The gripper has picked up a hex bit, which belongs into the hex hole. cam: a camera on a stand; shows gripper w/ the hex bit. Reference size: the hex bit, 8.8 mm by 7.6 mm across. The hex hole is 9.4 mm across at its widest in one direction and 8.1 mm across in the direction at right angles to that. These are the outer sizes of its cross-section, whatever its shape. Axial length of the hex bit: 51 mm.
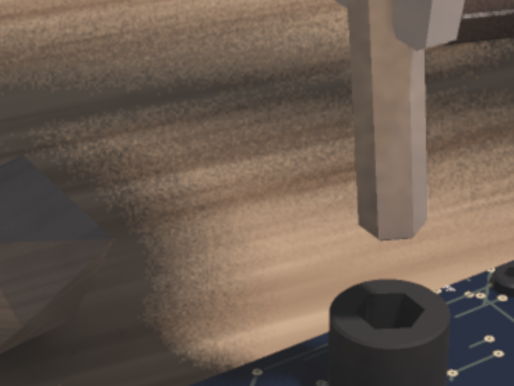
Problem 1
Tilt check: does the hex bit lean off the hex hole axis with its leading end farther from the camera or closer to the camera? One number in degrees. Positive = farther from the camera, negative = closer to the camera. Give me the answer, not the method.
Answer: 1.6
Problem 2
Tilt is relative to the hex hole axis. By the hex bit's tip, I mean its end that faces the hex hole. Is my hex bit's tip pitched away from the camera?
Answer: Yes.
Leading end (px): (393, 225)
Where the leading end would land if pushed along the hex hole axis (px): (390, 310)
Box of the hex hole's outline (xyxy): [355, 292, 423, 329]
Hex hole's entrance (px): (389, 310)
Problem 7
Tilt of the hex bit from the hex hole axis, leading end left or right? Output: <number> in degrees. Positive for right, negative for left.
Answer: 3.2
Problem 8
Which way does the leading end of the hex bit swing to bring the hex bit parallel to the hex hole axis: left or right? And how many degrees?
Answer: Left, 3.2°
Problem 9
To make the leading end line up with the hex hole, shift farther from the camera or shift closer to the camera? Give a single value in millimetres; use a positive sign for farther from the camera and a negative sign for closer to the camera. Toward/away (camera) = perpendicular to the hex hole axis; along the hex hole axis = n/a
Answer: 0.0
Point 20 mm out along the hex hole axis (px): (393, 177)
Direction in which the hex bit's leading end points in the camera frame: [0.03, 0.84, 0.55]
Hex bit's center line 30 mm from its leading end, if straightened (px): (400, 5)
